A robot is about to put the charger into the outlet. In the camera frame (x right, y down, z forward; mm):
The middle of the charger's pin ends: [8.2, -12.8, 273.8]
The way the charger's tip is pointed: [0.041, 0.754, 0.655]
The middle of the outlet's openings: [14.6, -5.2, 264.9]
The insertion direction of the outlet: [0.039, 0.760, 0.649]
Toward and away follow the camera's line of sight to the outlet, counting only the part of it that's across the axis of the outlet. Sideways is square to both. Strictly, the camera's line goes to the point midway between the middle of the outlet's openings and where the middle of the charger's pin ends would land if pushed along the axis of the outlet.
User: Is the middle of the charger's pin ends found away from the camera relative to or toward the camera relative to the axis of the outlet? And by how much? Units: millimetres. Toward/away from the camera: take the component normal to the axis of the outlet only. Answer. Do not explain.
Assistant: away, 11.6 mm
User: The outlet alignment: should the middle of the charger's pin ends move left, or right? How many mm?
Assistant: right, 6.6 mm
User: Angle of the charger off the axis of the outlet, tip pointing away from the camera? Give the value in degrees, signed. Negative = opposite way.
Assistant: 0
